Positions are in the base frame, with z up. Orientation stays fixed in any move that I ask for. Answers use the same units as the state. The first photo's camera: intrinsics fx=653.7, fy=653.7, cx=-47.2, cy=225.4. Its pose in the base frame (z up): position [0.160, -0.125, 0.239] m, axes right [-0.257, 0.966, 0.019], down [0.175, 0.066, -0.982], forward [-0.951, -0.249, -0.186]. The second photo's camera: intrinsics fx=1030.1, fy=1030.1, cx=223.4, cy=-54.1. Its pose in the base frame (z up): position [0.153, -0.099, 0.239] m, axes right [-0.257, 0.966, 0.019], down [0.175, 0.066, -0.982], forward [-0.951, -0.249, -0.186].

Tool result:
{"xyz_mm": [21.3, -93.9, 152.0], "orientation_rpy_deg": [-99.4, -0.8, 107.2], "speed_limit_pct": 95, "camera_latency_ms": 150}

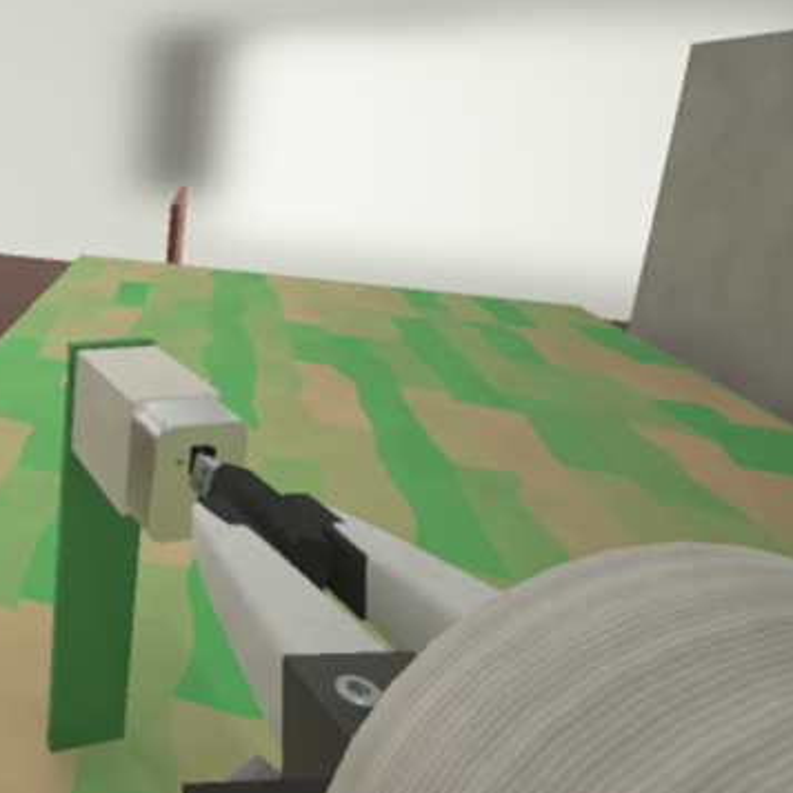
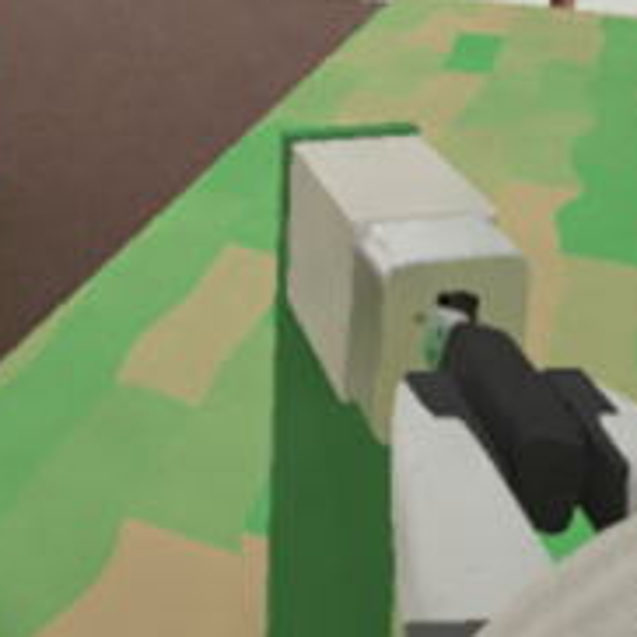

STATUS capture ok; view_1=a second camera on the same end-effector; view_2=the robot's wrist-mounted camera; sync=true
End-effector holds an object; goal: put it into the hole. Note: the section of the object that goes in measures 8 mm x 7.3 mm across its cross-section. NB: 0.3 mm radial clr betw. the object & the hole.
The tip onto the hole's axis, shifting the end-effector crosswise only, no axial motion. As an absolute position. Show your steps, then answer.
Now at [21.3, -93.9, 152.0]
Move by [-3.1, 6.1, -3.8]
x: 21.3 - 3.1 = 18.2
y: -93.9 + 6.1 = -87.8
z: 152.0 - 3.8 = 148.2
Answer: [18.2, -87.8, 148.2]
